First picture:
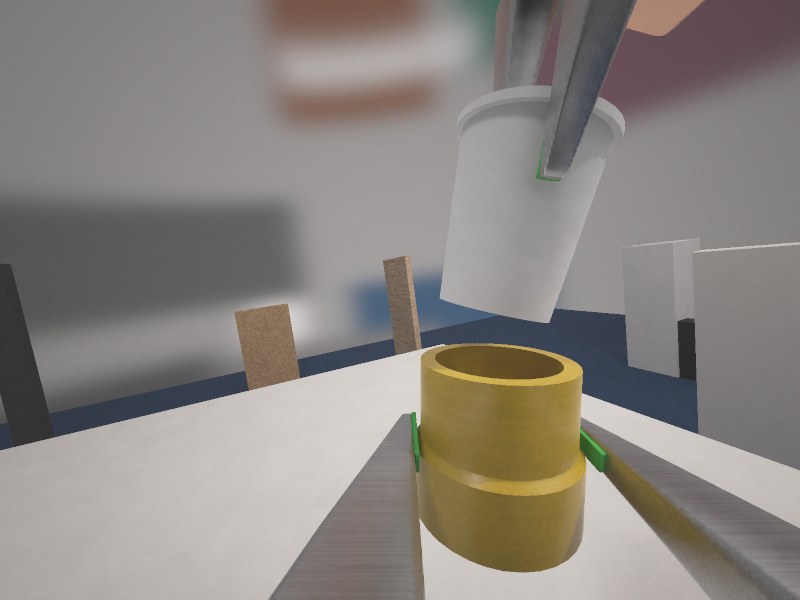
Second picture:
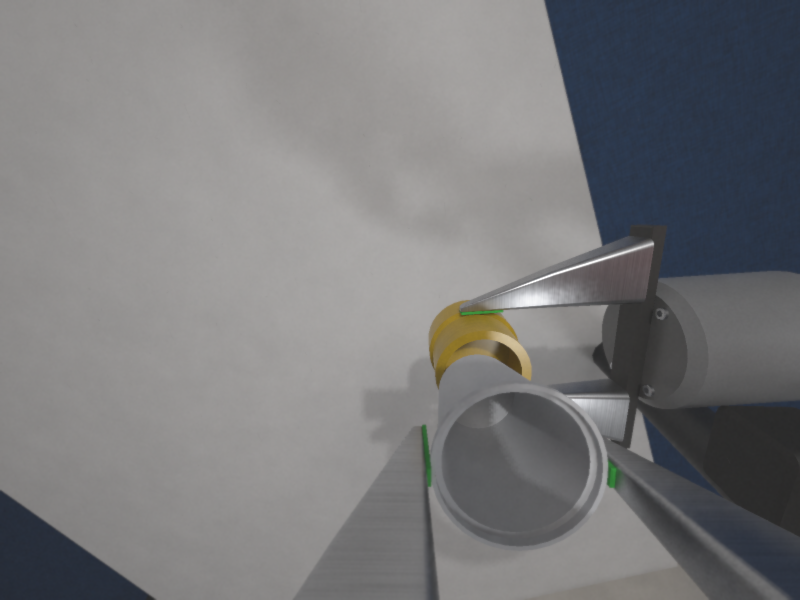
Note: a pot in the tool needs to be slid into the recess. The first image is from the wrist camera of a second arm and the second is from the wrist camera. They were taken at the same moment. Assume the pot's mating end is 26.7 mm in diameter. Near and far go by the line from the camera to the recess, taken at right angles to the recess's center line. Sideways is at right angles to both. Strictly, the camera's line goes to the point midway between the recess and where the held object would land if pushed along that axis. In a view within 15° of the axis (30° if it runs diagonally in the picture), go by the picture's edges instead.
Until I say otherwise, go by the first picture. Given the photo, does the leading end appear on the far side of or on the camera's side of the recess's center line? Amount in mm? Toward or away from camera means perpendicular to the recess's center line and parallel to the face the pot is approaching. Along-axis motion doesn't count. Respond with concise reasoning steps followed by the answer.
The first picture: leading end at x=491, y=309, recess at x=495, y=359
The second picture: leading end at x=477, y=392, recess at x=482, y=374
Let g be the gap along the axis, d the offset away from the first picture's camera, and s the offset to the right in the first picture
s ≈ -1.2 mm
In the first picture it looks 12.4 mm out along the axis: 0.97 g + 0.25 d = 12.4
In the second picture it looks -4.0 mm across the axis (right is positive): -0.81 d + 0.59 s = -4.0
Solving: g = 11.7 mm, d = 4.1 mm
So: far side, 4.1 mm
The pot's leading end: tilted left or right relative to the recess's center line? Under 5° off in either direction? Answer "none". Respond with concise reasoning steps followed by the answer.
Leading end at x=491, y=309
30 mm back along its center line: x=520, y=188
If it were straight, that would be at x=494, y=186
The difference has a component of 25.8 px right
At about 4.36 px/mm, that's 25.8 / 4.36 = 5.9 mm
Its back end leans asin(5.9 / 30) = 11° that way, so its leading end points left
So: left
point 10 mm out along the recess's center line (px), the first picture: x=496, y=318
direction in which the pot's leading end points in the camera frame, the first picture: [-0.20, 0.98, 0.09]
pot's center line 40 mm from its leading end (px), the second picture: x=513, y=460
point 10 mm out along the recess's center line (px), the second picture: x=488, y=389
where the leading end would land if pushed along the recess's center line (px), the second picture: x=471, y=375
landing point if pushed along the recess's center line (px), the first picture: x=490, y=355
